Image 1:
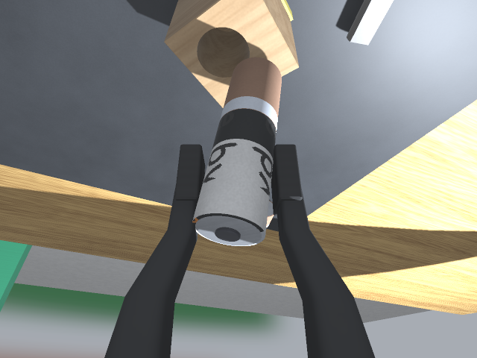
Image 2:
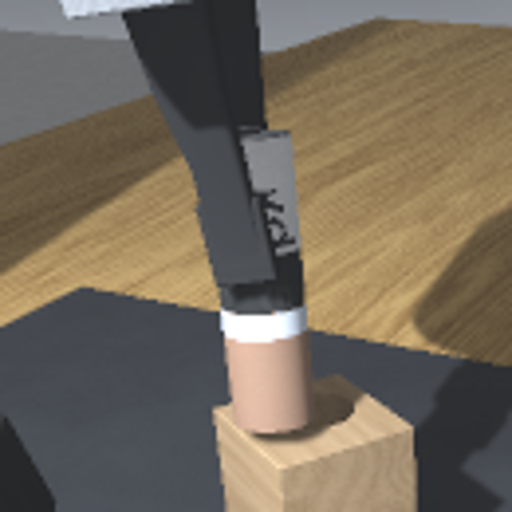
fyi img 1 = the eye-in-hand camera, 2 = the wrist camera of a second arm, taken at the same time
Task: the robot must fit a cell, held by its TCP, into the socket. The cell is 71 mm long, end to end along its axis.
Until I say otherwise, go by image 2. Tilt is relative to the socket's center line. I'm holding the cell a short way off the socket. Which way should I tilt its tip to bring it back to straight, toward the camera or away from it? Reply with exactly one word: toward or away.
away

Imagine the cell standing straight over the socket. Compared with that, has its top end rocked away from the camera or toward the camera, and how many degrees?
Away from the camera, 8 degrees.

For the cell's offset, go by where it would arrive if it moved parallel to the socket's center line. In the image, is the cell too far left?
Yes

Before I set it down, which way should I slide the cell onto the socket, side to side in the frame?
Right

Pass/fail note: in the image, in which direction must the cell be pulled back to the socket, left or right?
Right

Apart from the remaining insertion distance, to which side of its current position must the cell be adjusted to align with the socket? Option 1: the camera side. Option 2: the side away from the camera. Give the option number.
2

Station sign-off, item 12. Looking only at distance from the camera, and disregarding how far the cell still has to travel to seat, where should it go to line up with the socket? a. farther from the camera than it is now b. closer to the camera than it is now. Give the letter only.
a

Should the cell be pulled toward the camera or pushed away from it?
pushed
